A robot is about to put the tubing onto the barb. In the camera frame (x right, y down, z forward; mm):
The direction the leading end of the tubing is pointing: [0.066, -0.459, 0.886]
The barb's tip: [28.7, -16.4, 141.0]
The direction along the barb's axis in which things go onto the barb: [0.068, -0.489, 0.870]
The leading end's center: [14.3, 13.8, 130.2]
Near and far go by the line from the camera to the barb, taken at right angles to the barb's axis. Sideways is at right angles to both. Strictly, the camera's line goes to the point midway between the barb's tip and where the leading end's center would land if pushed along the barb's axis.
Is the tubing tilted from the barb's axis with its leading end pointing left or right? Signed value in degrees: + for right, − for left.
-0.5
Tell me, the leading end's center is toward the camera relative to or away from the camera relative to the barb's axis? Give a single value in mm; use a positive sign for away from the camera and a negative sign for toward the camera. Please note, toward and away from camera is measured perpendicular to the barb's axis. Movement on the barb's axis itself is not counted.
+18.0
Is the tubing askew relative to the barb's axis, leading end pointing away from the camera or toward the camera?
away
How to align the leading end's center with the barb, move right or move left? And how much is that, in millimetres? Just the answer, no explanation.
right, 16.7 mm
